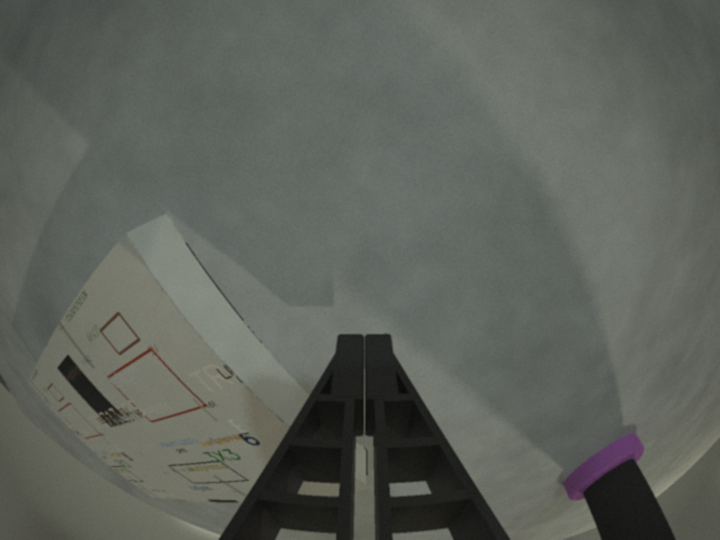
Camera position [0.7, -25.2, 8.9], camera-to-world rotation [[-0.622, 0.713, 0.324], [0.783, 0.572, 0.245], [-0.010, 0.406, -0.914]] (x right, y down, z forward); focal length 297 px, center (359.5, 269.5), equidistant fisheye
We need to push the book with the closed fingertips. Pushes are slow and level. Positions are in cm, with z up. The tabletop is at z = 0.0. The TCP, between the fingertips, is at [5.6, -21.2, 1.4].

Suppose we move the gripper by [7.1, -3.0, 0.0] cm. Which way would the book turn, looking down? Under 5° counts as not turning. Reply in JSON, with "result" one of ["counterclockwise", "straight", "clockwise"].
{"result": "straight"}

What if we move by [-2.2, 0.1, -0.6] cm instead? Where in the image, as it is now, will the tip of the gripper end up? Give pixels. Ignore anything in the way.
[409, 301]

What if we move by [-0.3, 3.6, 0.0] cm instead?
[443, 392]

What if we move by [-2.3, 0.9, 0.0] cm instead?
[434, 323]

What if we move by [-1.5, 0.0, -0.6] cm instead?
[394, 314]
